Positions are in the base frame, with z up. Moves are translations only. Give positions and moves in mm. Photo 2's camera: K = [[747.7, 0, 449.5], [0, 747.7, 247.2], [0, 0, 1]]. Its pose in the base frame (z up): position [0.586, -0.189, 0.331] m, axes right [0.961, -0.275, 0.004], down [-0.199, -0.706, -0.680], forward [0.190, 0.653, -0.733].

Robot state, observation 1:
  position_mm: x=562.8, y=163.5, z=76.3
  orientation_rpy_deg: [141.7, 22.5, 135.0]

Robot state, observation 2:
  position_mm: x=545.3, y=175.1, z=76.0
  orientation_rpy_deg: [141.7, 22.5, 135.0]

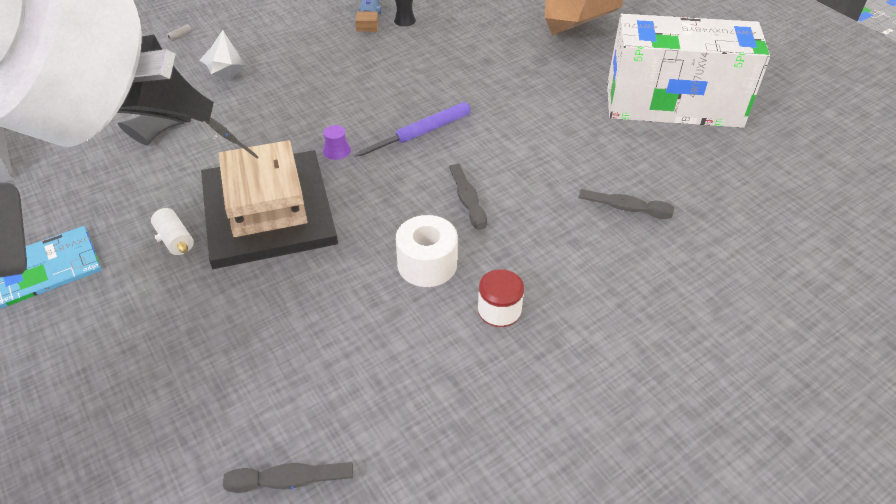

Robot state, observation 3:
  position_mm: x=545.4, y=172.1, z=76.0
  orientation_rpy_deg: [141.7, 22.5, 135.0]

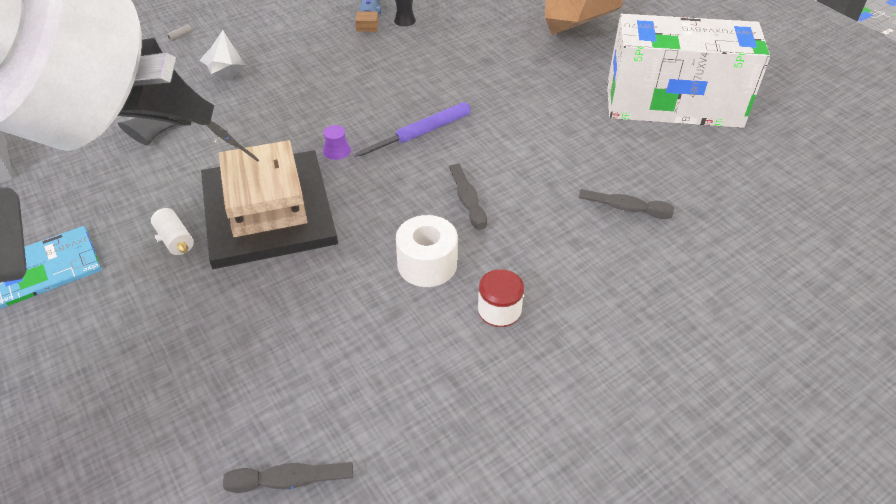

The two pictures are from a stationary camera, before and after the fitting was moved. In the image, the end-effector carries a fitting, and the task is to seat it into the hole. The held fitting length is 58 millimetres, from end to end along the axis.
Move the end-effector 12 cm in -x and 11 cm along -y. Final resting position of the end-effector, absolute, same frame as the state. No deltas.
x=425.4, y=62.1, z=76.0
